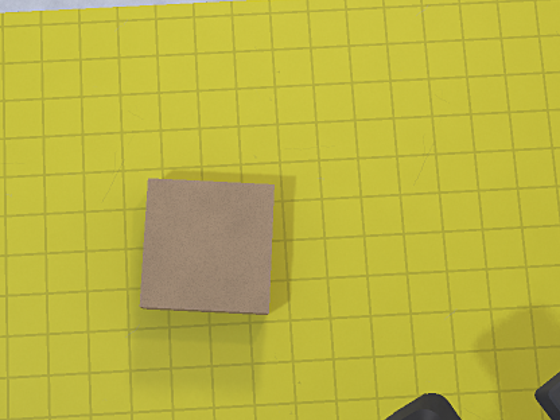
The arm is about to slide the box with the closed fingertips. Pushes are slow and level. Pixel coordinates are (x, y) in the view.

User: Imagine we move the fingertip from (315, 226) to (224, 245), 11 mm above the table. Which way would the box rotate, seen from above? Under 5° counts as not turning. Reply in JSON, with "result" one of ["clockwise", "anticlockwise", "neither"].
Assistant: {"result": "neither"}
